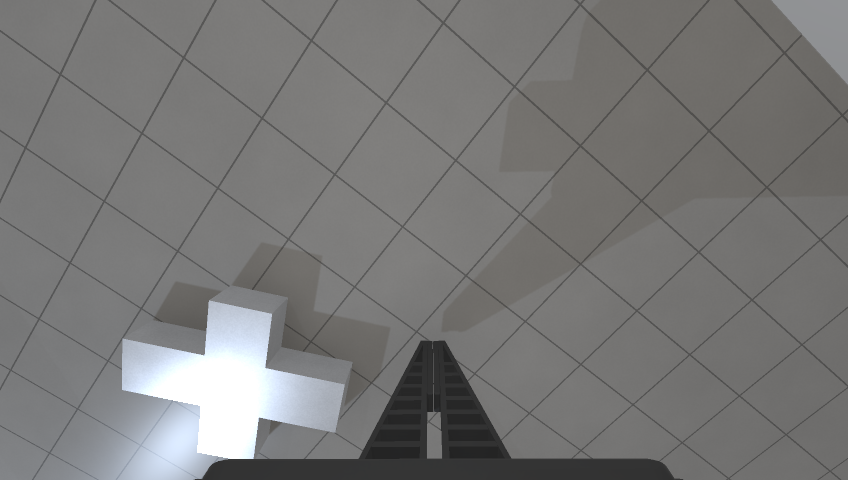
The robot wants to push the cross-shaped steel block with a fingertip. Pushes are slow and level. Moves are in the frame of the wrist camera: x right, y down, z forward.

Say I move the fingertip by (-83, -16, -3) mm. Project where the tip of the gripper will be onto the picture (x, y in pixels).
(248, 315)

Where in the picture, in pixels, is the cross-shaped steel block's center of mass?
(242, 375)

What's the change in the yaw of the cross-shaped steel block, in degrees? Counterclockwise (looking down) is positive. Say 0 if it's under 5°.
21

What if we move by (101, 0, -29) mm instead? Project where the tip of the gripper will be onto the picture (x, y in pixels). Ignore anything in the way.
(705, 373)
